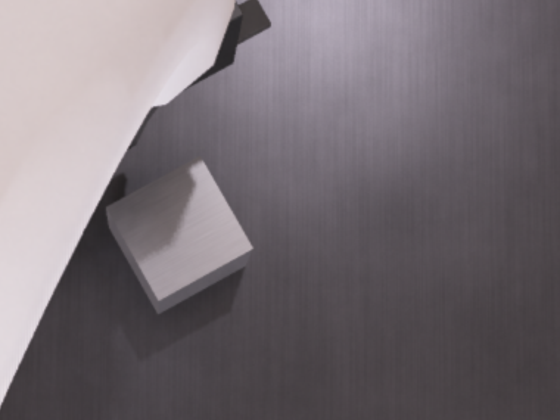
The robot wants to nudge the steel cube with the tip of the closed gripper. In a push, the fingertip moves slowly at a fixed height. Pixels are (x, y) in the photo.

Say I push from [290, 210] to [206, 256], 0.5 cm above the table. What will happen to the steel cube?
It slides, and turns clockwise by about 20° (seen from above).
